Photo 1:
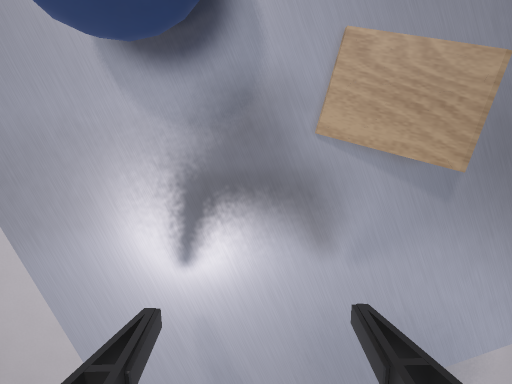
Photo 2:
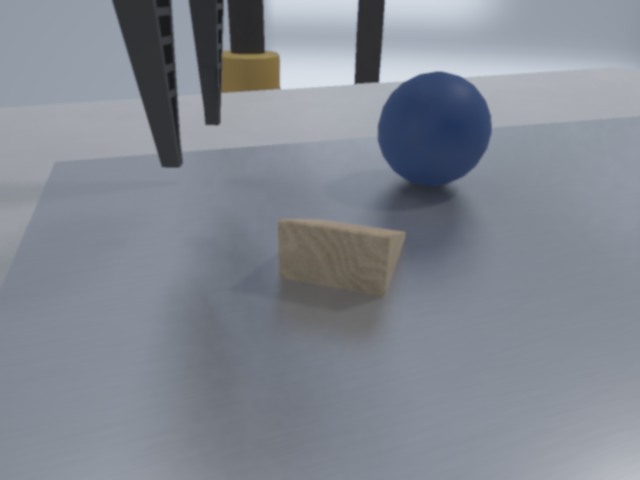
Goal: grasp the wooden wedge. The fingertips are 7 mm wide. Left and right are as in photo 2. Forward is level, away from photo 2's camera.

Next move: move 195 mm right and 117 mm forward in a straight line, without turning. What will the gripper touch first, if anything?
The ball
